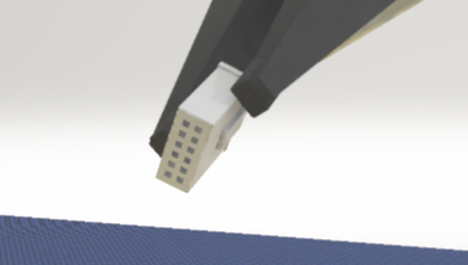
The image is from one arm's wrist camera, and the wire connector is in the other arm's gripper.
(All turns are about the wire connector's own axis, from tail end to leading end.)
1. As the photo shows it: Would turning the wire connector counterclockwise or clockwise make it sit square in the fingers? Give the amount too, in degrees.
Clockwise, 31°

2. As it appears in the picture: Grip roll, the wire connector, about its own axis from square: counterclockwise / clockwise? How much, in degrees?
Counterclockwise, 31°

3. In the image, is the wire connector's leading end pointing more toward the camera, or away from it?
Toward

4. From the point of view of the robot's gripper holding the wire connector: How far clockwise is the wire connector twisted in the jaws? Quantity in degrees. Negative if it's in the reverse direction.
31

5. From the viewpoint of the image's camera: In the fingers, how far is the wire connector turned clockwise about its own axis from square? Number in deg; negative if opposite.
-31
